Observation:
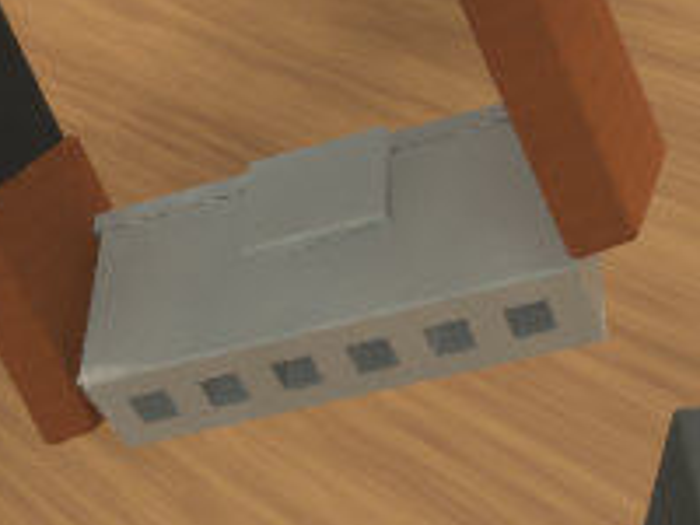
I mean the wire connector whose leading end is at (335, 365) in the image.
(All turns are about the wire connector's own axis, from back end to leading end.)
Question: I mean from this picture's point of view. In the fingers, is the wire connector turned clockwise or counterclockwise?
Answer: clockwise
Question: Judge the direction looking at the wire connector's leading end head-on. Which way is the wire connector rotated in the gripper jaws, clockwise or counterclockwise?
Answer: clockwise
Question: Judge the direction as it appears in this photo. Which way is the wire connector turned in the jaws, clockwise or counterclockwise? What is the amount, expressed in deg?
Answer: clockwise, 8.2°
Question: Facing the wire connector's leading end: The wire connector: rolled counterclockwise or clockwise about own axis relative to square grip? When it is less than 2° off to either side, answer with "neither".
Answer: clockwise
